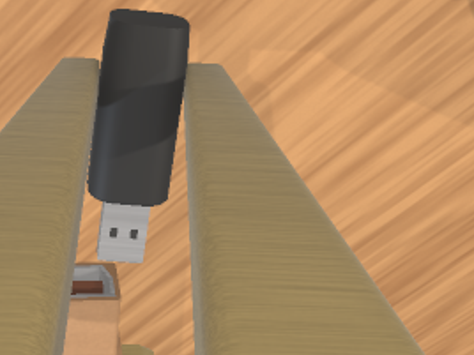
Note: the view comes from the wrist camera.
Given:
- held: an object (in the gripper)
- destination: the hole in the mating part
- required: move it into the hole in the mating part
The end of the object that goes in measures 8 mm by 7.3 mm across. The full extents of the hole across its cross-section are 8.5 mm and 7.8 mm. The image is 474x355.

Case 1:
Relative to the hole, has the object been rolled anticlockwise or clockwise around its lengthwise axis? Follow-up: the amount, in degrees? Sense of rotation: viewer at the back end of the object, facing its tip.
3.7° clockwise
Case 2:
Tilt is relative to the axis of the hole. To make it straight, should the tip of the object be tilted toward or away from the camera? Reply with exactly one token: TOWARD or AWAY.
AWAY
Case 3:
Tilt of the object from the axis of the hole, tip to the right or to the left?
left
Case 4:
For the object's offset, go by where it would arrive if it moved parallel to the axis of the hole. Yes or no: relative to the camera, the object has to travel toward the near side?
Yes
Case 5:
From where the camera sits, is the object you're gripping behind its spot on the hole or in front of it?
Behind
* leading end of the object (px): [118, 252]
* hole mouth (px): [85, 281]
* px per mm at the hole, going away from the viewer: 3.4
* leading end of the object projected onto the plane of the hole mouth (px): [116, 275]
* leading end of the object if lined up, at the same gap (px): [86, 258]
